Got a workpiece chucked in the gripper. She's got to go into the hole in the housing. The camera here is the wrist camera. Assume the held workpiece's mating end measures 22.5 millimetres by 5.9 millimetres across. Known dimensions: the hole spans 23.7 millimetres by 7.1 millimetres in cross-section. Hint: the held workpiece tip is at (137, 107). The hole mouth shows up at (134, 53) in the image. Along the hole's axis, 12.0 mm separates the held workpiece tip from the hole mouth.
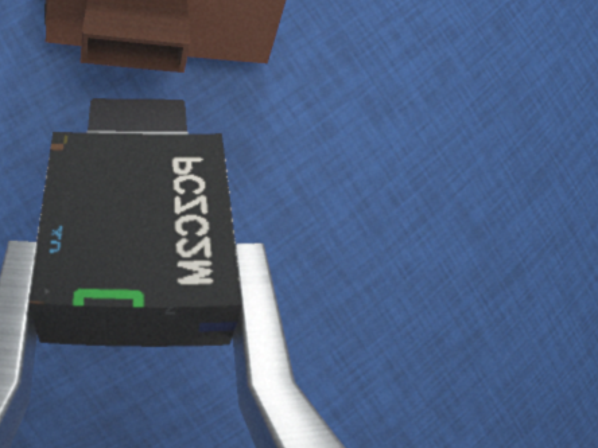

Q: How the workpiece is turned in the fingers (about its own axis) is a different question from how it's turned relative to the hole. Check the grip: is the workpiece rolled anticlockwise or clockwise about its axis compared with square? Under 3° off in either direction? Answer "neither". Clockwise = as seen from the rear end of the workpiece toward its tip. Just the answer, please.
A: neither

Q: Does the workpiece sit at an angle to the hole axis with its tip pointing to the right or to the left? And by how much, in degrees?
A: 1° left

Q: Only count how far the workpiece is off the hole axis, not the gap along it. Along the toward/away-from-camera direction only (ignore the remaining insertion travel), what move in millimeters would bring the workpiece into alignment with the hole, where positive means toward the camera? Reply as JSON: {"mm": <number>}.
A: {"mm": 7.0}

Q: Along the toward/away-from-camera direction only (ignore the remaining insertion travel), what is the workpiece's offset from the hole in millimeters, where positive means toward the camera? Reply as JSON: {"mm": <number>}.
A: {"mm": -7.0}

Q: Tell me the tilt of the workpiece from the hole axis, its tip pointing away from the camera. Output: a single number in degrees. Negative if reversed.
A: 0

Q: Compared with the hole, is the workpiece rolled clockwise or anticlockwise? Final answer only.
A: Anticlockwise

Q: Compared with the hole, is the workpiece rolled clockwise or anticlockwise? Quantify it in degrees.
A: 6° anticlockwise

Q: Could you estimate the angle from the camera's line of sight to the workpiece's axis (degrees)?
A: 44

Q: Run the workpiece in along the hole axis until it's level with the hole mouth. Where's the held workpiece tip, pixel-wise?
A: (138, 74)

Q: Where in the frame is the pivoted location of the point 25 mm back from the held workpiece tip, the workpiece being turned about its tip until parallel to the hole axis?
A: (135, 188)
